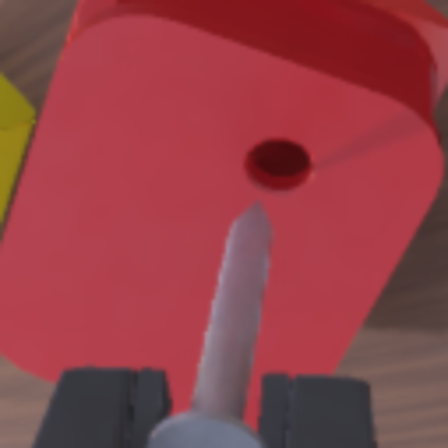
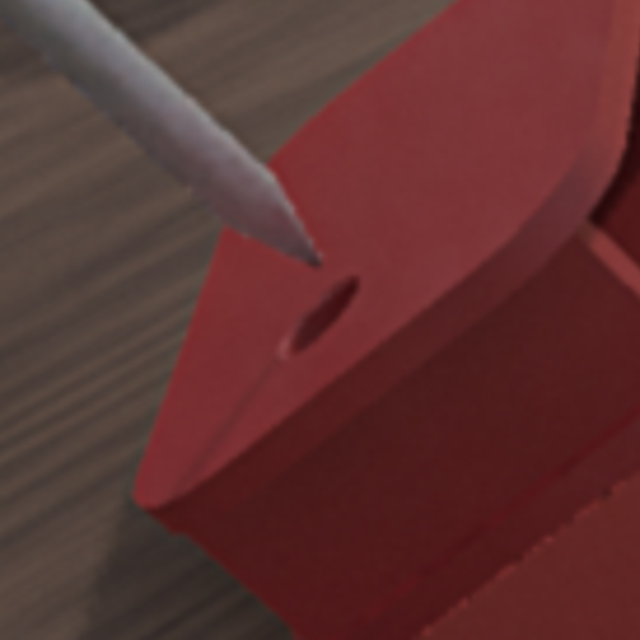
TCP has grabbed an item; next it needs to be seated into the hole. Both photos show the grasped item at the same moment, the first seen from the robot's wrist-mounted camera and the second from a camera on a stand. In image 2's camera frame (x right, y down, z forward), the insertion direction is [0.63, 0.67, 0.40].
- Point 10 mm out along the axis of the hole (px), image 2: (207,213)

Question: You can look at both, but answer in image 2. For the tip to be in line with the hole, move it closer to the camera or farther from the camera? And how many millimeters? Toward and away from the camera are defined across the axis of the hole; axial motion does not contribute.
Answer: 3.2 mm closer

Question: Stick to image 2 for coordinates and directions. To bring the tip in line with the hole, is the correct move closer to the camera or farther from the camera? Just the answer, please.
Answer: Closer
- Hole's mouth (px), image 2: (319,317)
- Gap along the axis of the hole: 1.6 mm
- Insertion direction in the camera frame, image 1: [0.09, -0.59, 0.80]
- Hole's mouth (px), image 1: (279,167)
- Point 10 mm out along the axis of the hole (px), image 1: (272,228)
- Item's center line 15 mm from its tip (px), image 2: (158,117)
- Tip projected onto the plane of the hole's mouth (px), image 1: (259,193)
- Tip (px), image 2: (318,265)
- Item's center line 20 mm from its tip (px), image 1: (237,309)
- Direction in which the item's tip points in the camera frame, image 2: [0.56, 0.63, 0.54]
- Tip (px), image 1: (258,202)
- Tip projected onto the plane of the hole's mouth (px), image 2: (335,281)

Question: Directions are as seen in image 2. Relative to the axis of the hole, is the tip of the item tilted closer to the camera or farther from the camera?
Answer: Farther
